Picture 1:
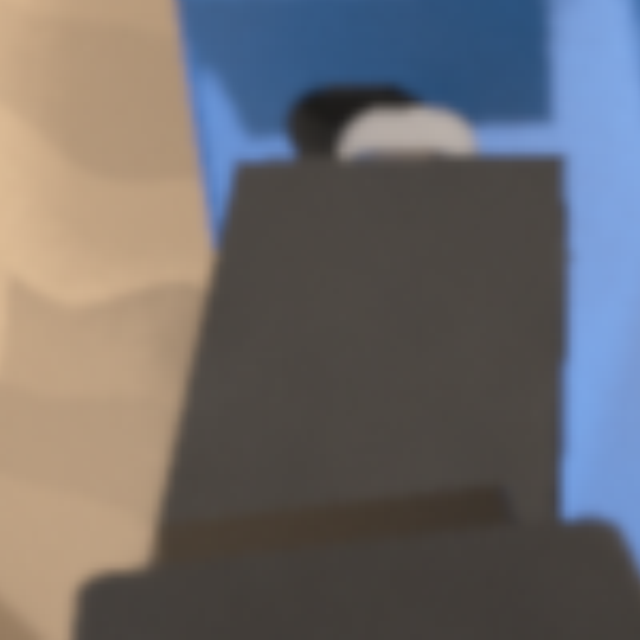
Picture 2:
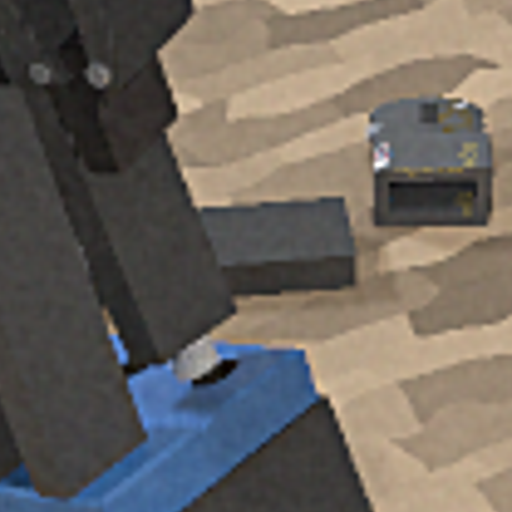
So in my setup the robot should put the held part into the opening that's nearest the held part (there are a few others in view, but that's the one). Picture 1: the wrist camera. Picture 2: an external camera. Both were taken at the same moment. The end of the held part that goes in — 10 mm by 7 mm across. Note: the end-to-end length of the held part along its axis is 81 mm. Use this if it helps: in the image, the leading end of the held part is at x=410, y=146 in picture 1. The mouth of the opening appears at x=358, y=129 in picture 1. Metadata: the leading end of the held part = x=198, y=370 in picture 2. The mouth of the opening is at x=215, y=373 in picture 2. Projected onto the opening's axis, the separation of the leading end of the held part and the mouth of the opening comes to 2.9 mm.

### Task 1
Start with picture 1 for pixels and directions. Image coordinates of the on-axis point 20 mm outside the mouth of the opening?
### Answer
x=334, y=285

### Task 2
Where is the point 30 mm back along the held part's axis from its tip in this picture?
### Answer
x=373, y=449

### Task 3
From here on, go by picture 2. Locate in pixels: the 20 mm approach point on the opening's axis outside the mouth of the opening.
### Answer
x=184, y=283

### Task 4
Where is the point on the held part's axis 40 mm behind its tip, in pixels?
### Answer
x=120, y=184

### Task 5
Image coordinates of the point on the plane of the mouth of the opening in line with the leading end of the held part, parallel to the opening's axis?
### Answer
x=202, y=383

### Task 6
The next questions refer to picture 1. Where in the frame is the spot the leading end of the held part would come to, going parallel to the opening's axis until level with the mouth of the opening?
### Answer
x=412, y=126

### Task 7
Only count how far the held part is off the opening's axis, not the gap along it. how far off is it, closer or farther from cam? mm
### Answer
closer, 0.9 mm

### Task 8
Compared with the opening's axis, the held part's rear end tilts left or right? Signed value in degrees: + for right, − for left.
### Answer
0

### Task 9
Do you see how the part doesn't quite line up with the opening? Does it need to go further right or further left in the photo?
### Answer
It needs to go further left.

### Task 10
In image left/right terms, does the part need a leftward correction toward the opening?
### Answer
Yes

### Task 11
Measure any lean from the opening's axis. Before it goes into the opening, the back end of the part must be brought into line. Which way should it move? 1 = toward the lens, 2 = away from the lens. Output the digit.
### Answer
1

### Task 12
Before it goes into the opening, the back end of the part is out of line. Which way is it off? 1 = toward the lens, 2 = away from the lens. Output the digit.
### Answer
2

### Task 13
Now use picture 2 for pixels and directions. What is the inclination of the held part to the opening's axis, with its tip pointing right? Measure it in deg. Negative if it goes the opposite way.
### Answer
3

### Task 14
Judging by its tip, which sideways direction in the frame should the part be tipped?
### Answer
Left
